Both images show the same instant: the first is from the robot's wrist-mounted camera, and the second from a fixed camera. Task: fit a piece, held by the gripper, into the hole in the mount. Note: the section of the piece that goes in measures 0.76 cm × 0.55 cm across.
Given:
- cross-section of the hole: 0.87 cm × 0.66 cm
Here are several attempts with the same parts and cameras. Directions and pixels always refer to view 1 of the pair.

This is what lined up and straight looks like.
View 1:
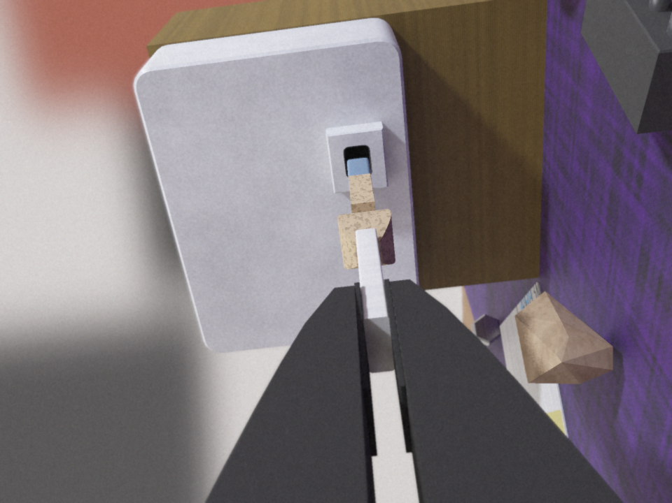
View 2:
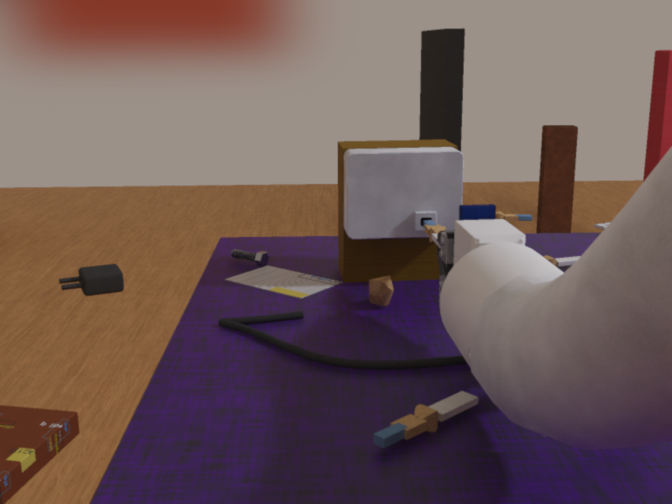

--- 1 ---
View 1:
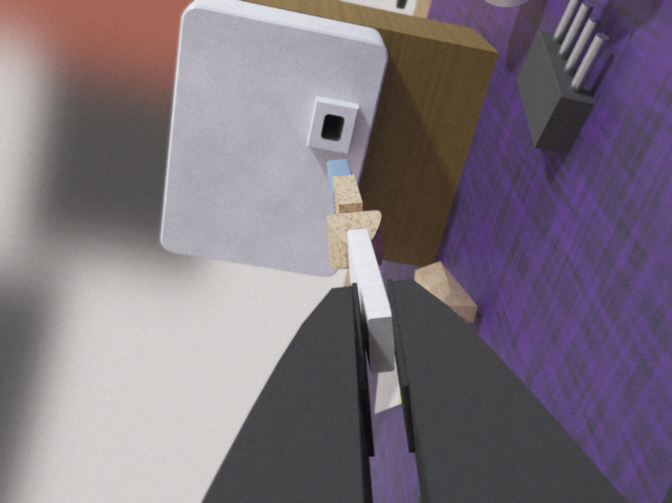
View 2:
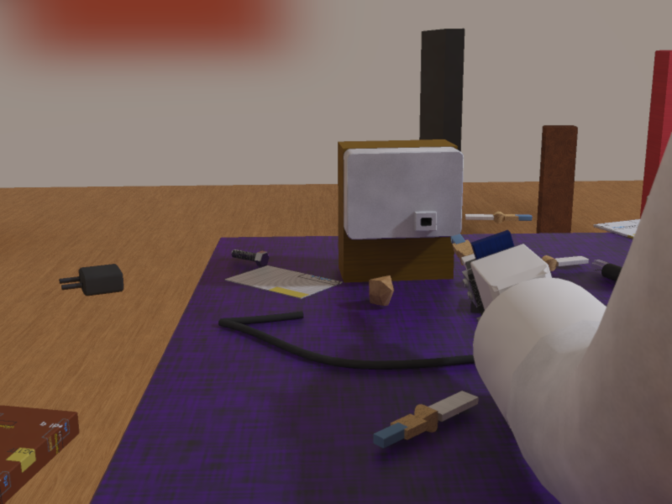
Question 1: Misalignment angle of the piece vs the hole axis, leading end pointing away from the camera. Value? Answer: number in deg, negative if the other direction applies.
-1.8

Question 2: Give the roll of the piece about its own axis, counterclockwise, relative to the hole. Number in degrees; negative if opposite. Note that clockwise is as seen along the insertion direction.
14.8

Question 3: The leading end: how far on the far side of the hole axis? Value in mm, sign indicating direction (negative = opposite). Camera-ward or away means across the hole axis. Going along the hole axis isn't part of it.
-8.9
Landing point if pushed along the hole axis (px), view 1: (333, 102)

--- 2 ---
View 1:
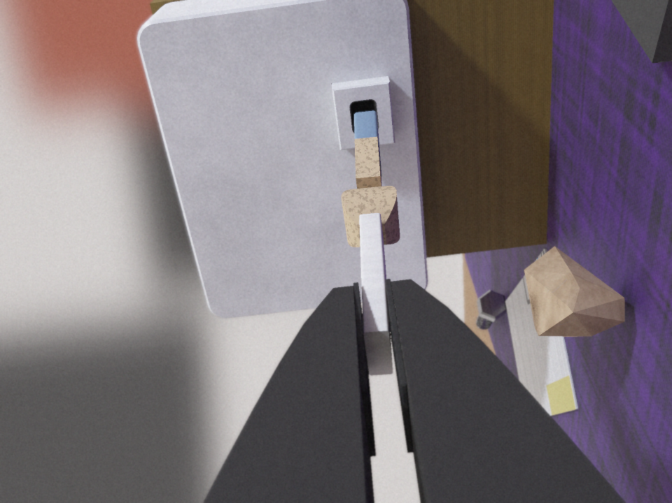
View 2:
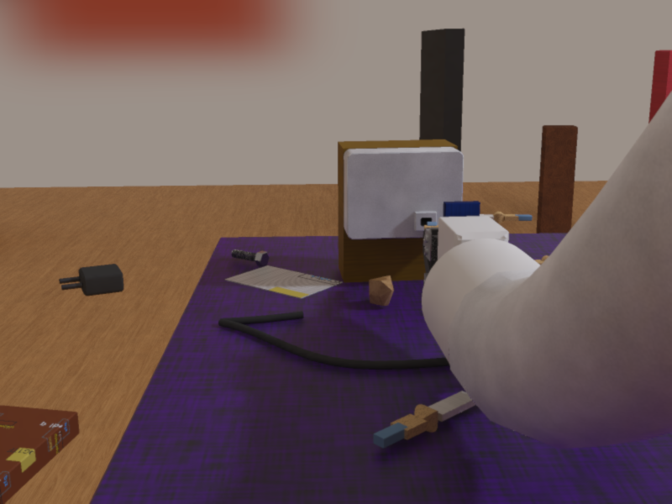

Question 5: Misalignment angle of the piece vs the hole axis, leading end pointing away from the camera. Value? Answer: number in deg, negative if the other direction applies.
-11.8

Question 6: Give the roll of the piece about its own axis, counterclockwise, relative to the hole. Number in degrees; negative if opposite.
-0.2

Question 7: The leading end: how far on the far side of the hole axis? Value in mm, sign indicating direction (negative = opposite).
-2.1
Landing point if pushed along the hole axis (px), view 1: (363, 109)

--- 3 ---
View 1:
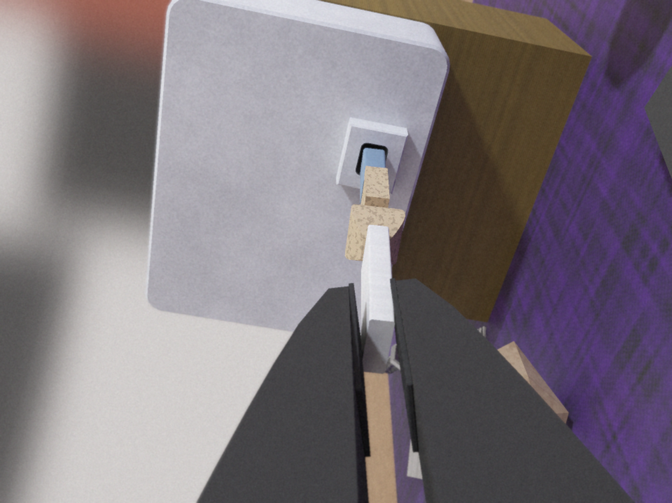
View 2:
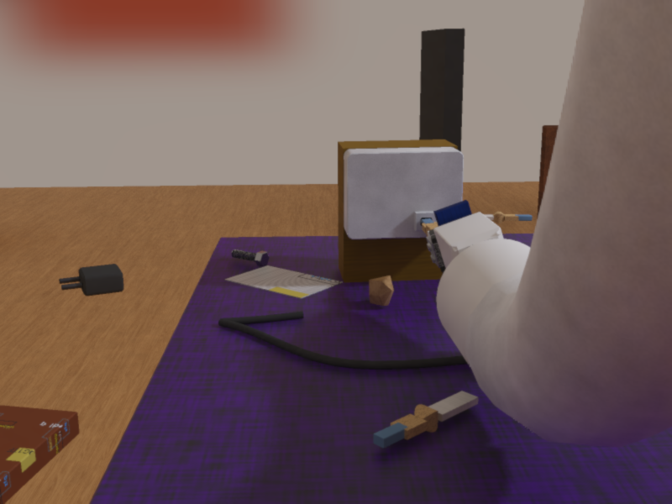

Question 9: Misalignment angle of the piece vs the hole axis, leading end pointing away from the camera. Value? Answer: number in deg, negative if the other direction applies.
-1.5

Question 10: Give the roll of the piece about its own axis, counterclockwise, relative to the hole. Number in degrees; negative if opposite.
5.2

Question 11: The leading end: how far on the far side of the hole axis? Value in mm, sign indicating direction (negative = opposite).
0.2
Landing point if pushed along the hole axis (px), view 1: (372, 161)

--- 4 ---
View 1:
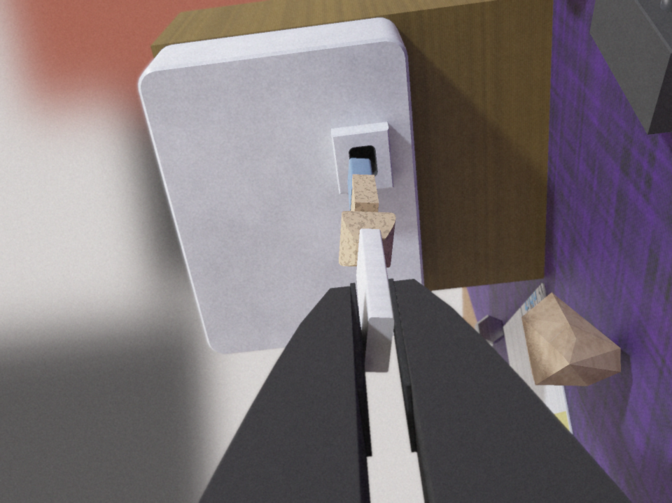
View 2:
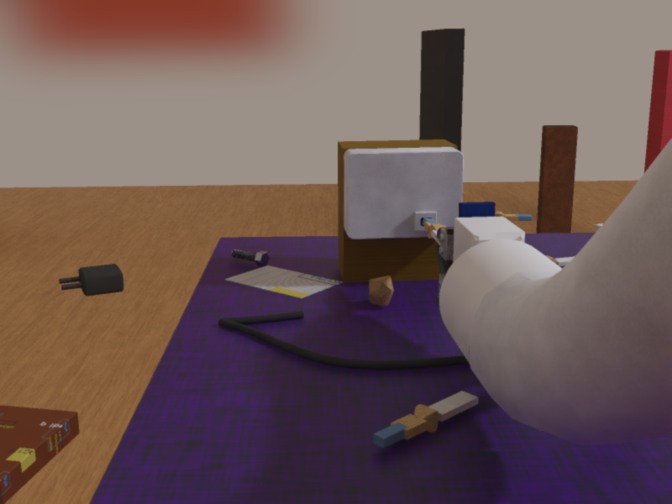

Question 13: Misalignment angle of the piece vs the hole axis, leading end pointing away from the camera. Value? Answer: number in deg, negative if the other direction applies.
0.0

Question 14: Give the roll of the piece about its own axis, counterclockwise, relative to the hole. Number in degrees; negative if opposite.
-10.0

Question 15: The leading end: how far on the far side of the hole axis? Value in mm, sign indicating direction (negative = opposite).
0.1
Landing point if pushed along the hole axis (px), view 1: (357, 163)
